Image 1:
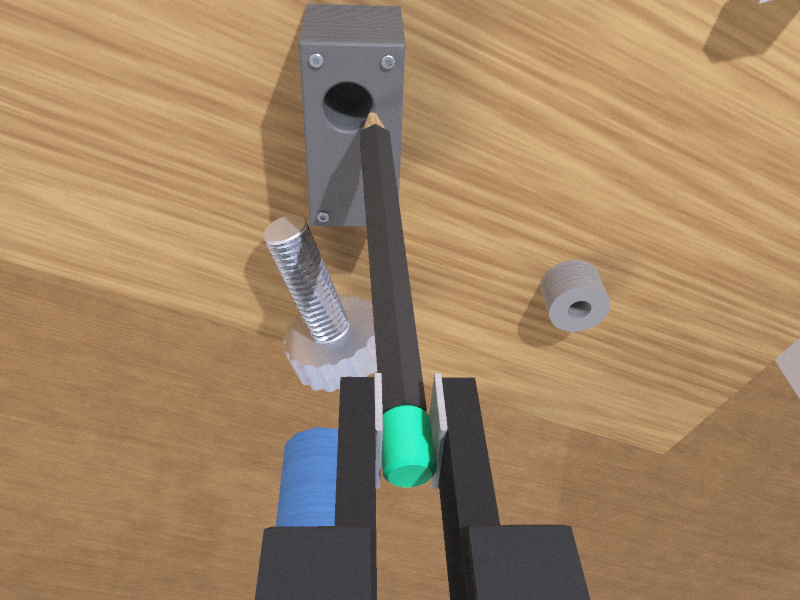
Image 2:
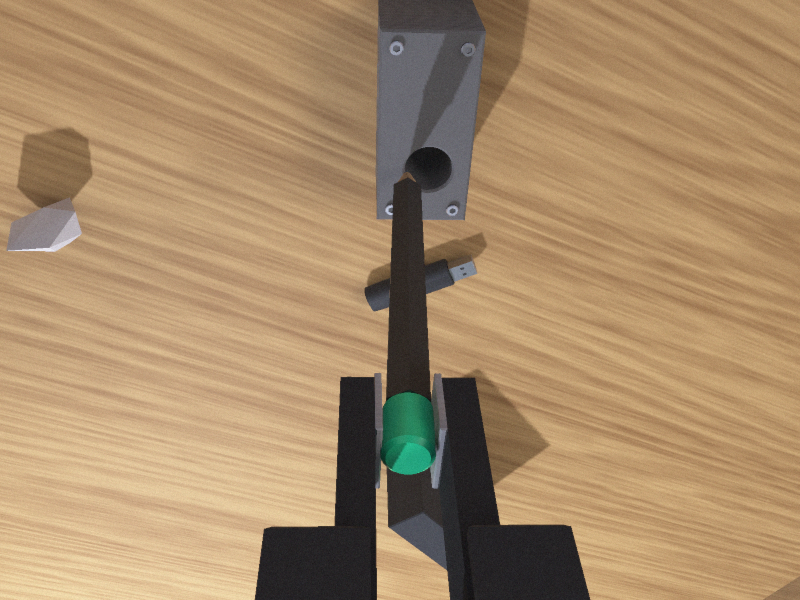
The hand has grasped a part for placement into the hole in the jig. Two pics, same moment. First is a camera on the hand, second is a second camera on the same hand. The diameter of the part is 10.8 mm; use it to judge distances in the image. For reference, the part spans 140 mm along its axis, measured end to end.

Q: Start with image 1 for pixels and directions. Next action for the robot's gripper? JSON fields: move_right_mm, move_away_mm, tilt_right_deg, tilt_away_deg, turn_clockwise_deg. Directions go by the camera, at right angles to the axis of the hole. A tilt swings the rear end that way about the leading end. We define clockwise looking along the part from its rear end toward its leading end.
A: {"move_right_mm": -8.1, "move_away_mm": 0.2, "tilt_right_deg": -3, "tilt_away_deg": -5, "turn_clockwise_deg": 0}
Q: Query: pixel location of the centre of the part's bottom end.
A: [371, 109]
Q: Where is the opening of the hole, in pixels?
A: [348, 108]
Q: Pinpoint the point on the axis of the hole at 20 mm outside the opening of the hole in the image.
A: [346, 135]
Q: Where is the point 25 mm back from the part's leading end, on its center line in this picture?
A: [376, 150]
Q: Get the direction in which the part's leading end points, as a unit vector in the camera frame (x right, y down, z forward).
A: [-0.08, -0.72, 0.69]
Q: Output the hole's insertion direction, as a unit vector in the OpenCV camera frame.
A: [-0.04, -0.65, 0.76]
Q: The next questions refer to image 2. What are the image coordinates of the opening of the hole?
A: [428, 169]
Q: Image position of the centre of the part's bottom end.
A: [406, 171]
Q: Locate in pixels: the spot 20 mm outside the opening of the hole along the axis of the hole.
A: [432, 197]
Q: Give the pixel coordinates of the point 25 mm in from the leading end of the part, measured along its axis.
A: [407, 200]
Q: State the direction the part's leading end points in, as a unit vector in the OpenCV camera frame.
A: [0.01, -0.56, 0.83]
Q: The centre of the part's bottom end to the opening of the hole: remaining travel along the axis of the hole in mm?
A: 1.3 mm
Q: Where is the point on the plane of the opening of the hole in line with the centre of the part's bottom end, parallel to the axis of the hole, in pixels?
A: [406, 169]
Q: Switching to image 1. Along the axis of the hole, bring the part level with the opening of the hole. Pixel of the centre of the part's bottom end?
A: [371, 108]
